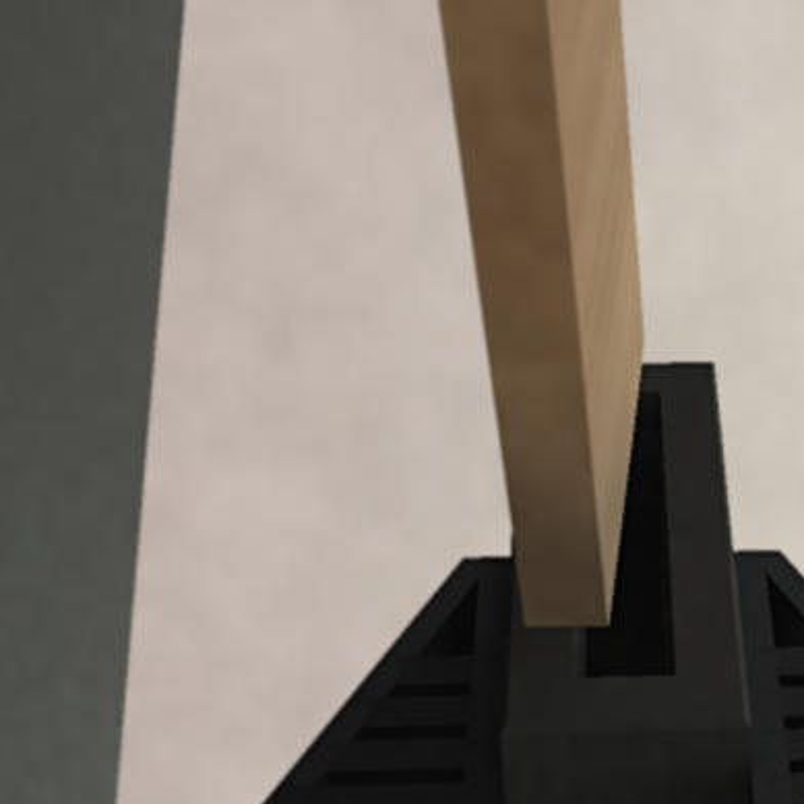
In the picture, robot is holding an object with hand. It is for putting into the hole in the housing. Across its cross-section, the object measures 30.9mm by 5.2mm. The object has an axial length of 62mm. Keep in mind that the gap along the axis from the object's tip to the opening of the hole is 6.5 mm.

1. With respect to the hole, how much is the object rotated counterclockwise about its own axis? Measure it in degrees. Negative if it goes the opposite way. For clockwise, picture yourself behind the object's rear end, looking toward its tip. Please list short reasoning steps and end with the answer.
Across its tip, its midline runs from (553, 472) to (628, 472)
Matched to the hole, that would run from (552, 474) to (628, 469)
So it's rolled about 6° clockwise
Answer: -6
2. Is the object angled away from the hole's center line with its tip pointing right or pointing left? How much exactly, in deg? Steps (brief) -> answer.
Tip at (590, 472)
30 mm back along its center line: (550, 64)
If it were straight, that would be at (575, 58)
The difference has a component of 25.5 px left
At about 17.37 px/mm, that's 25.5 / 17.37 = 1.5 mm
Its rear end leans asin(1.5 / 30) = 3° that way, so its tip points right
Answer: 3 deg right
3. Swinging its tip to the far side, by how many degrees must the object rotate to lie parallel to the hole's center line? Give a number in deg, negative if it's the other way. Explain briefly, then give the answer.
Tip at (590, 472)
30 mm back along its center line: (550, 64)
If it were straight, that would be at (575, 58)
The difference has a component of 4.7 px to the near side
At about 7.34 px/mm, that's 4.7 / 7.34 = 0.6 mm
Its rear end leans asin(0.6 / 30) = 1° that way, so its tip points to the far side
Answer: -1
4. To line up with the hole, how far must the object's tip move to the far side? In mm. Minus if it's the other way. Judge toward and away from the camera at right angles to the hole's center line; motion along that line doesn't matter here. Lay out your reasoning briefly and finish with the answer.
Tip at (590, 472), hole at (621, 520)
Gap along the axis ≈ 6.5 mm
Pushed straight in, it lands at (593, 545)
Its miss has a component of 24.1 px to the near side
Scale that way ≈ 8.83 px/mm
Offset = 24.1 / 8.83 = 2.7 mm
Answer: 2.7
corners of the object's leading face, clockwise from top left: (575, 344), (644, 343), (608, 628), (525, 628)
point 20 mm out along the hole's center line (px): (615, 280)
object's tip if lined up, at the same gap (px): (619, 447)
